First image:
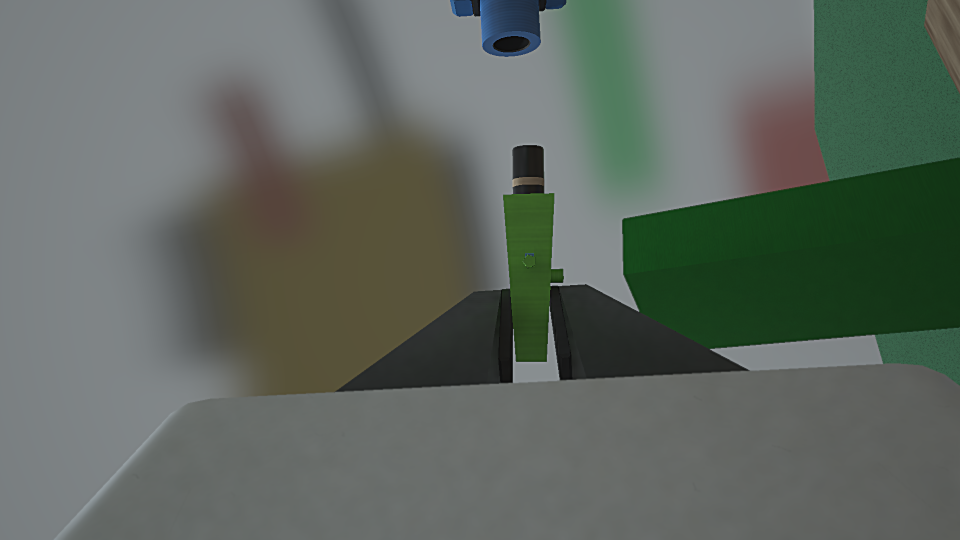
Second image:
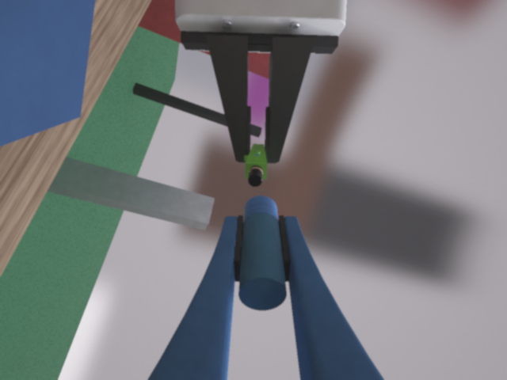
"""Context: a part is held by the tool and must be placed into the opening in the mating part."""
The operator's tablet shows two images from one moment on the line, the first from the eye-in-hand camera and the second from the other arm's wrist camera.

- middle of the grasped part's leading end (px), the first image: (527, 148)
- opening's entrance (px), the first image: (511, 44)
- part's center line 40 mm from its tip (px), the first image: (530, 330)
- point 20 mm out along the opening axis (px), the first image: (516, 132)
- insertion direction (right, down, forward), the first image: [-0.05, -1.00, 0.05]
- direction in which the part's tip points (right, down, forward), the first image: [-0.01, -1.00, 0.03]
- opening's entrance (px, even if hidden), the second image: (260, 209)
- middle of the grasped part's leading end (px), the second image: (255, 180)
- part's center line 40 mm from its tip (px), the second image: (258, 151)
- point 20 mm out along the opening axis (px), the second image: (260, 186)
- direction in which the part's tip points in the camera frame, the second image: [-0.04, 0.49, -0.87]
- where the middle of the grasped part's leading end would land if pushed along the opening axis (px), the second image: (254, 208)
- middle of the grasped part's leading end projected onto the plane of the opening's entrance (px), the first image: (521, 42)
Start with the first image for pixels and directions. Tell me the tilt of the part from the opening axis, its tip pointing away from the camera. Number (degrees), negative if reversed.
-1
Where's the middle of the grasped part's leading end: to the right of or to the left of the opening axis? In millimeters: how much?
right, 2.3 mm
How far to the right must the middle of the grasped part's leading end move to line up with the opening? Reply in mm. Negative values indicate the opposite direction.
-2.3
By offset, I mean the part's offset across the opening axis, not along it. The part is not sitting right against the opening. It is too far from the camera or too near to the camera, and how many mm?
Too near to the camera, by 0.7 mm.
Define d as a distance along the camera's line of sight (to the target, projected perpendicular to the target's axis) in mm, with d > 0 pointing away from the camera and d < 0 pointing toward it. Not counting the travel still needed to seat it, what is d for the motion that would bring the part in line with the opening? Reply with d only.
0.7
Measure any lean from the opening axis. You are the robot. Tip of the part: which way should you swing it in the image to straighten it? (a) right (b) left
b
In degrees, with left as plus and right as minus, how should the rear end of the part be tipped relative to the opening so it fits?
-2°
